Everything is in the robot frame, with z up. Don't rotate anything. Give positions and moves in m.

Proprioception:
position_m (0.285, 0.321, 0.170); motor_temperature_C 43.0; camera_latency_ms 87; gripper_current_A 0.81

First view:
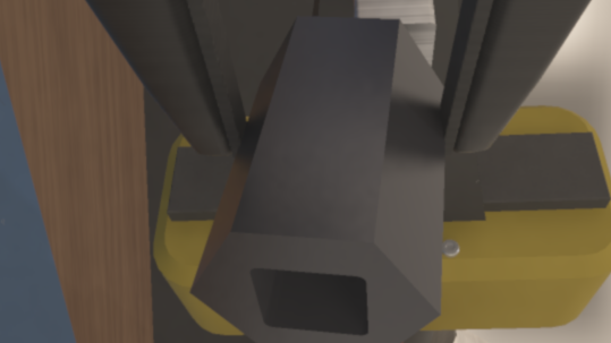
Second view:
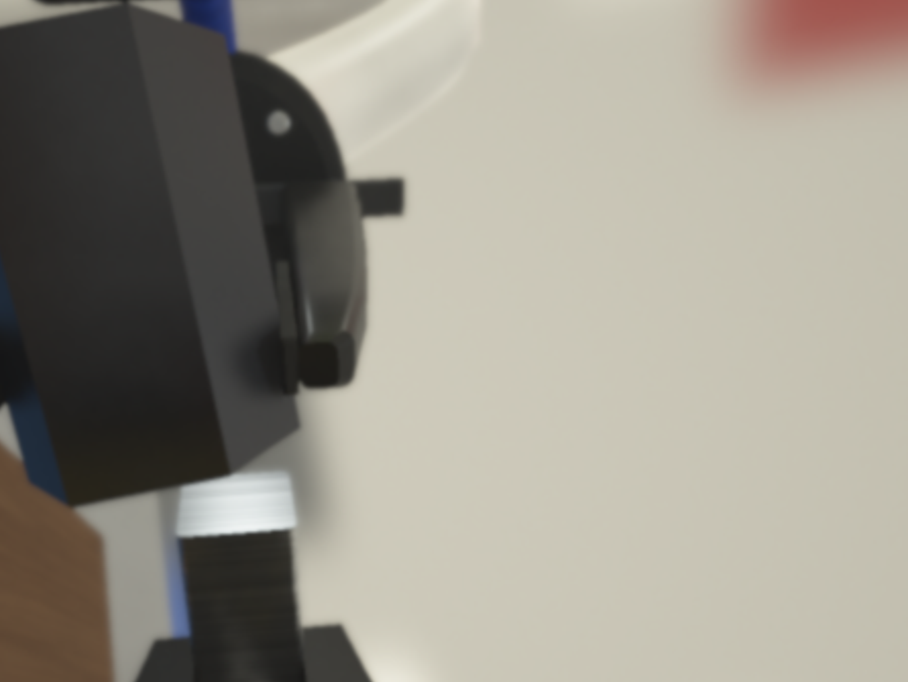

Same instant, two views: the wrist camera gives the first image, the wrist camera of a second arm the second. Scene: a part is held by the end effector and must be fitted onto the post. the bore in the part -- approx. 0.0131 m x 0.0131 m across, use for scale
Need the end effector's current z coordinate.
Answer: 0.170 m
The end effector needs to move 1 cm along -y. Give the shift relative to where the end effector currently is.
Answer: (0.000, -0.010, 0.000)
